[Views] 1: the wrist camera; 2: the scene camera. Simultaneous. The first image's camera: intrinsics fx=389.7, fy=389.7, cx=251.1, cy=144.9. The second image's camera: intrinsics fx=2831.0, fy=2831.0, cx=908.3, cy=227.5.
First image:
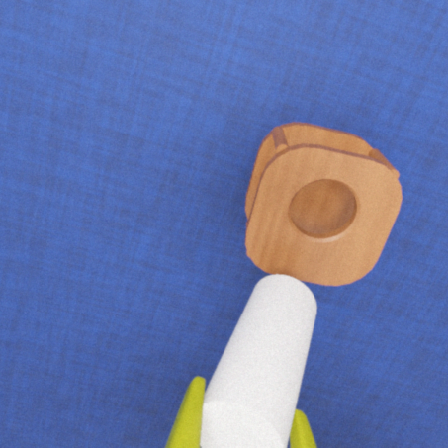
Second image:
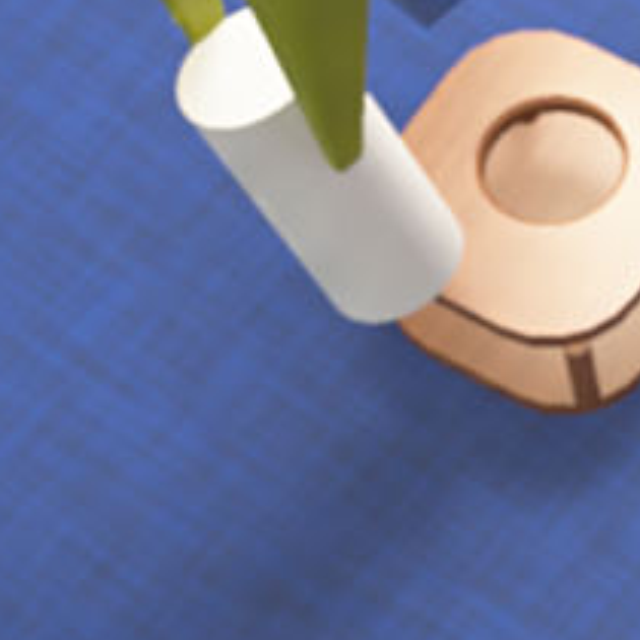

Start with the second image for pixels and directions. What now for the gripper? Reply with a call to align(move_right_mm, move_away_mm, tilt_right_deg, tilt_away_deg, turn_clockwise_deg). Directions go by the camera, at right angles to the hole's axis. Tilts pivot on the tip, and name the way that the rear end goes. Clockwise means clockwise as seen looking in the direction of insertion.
align(30.9, 19.7, 14, -13, 0)
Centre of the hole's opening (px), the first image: (324, 211)
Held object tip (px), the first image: (284, 303)
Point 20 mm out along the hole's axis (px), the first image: (335, 242)
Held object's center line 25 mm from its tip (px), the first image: (266, 353)
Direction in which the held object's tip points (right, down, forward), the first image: [0.30, -0.29, 0.91]
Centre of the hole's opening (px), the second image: (552, 159)
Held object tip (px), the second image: (395, 262)
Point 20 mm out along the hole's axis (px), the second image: (539, 99)
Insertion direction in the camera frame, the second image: [0.00, 0.50, 0.86]
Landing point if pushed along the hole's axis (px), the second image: (406, 294)
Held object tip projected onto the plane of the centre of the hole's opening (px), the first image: (281, 282)
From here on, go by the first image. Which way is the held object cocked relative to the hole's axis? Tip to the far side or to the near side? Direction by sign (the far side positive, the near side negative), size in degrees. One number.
7
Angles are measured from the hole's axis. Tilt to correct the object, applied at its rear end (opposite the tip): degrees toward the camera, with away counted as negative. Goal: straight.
-7°
